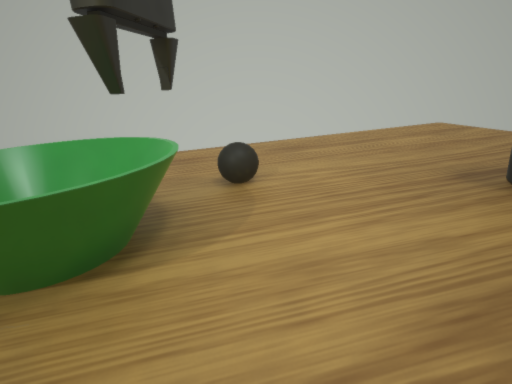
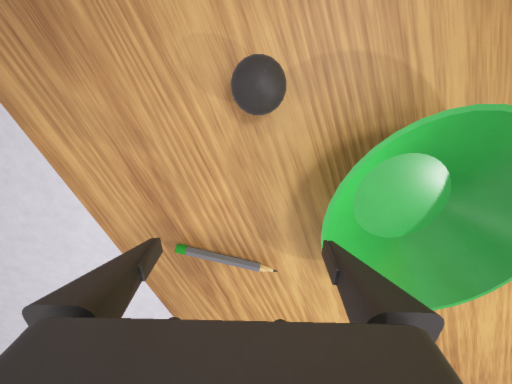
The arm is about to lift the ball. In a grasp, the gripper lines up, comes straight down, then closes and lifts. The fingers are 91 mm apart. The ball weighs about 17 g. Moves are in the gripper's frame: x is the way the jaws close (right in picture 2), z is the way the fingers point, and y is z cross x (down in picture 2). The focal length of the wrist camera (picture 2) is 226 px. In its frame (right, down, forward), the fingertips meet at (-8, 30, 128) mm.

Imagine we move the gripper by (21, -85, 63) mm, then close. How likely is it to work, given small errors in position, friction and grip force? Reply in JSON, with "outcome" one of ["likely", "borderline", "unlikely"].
{"outcome": "borderline"}

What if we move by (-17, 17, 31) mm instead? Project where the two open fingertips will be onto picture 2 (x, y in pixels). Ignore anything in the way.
(160, 236) and (285, 238)

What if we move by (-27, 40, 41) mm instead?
(156, 252) and (269, 254)

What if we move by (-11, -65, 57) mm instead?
(162, 114) and (296, 114)

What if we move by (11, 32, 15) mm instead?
(193, 268) and (326, 271)

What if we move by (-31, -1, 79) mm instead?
(163, 187) and (265, 188)

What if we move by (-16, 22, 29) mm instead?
(160, 243) and (285, 245)

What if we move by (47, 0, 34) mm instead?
(248, 215) and (378, 216)

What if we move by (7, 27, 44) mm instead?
(198, 236) and (313, 238)
